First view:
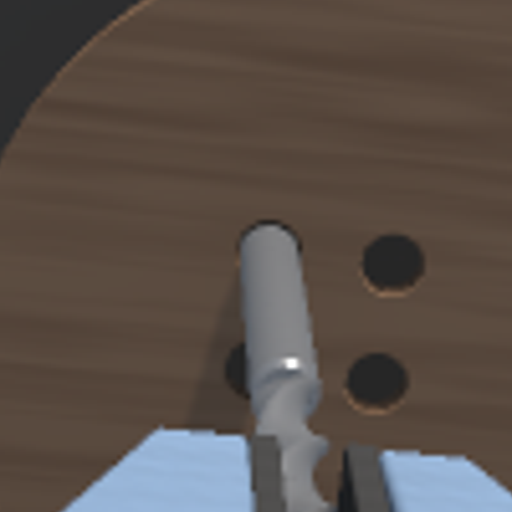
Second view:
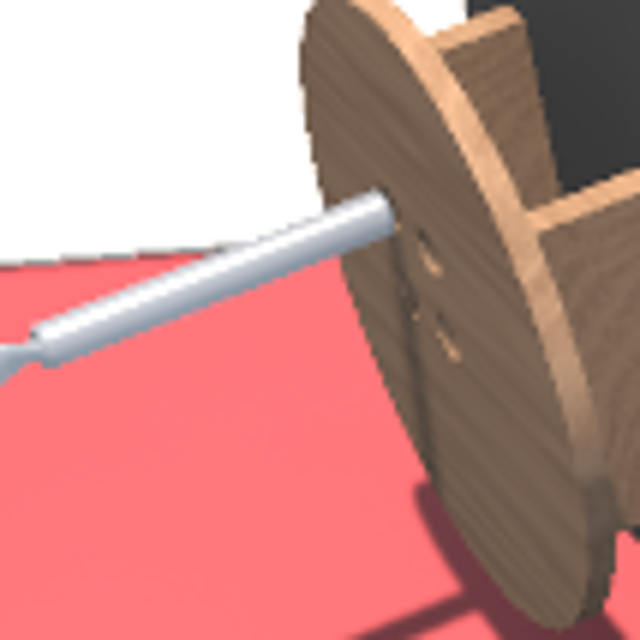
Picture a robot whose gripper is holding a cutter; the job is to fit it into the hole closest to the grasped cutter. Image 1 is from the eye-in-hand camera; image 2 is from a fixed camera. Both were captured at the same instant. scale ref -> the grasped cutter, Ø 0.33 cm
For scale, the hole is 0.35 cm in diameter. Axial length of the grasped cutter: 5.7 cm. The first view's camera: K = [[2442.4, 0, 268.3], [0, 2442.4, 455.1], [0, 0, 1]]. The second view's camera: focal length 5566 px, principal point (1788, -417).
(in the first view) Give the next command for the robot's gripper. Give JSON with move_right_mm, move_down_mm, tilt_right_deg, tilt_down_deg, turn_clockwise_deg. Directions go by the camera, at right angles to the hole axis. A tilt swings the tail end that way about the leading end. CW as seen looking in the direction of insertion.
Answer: {"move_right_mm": 0.0, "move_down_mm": 0.0, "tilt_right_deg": 0, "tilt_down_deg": 0, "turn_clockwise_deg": 0}
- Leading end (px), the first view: (268, 252)
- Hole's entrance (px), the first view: (269, 252)
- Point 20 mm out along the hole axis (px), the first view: (281, 355)
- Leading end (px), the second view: (387, 210)
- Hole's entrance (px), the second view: (389, 210)
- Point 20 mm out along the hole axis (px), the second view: (120, 315)
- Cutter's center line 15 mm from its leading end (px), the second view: (187, 290)
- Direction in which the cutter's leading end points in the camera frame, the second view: [0.82, -0.31, 0.48]
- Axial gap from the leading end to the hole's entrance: 0.2 mm
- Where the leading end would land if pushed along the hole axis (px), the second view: (389, 209)
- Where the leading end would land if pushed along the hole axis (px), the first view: (268, 252)
